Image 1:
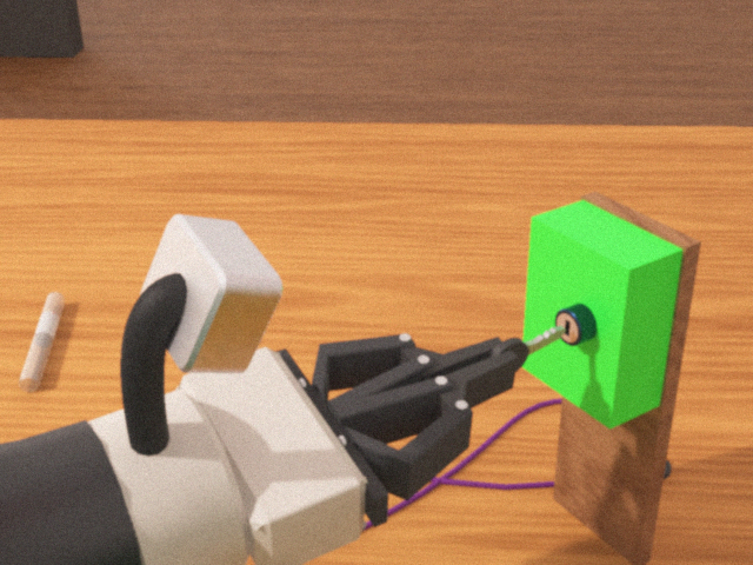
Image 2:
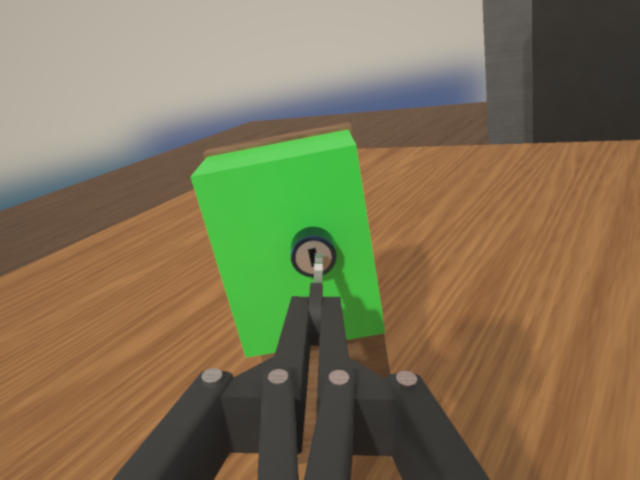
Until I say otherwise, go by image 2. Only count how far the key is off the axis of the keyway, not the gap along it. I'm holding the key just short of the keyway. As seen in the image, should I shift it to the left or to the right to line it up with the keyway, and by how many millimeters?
To the left, 2.1 mm
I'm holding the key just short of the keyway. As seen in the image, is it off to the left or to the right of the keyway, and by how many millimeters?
To the right, 2.1 mm
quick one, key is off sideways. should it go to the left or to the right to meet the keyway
to the left
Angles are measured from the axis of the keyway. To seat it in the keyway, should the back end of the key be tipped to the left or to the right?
right
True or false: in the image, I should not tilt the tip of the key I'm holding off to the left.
False
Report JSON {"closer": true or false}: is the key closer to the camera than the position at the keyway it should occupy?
{"closer": true}
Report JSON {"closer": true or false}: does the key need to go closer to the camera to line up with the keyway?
{"closer": false}
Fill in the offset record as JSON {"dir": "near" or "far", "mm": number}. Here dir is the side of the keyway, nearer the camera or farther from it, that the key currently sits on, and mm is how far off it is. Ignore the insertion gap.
{"dir": "near", "mm": 3.0}
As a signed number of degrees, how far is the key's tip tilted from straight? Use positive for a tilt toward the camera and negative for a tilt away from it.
+14°
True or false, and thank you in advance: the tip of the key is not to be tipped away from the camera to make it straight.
False
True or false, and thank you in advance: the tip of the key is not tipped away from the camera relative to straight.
True
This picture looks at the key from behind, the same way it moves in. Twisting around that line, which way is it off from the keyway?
Clockwise.
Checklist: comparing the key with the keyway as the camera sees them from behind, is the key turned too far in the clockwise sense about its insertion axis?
Yes
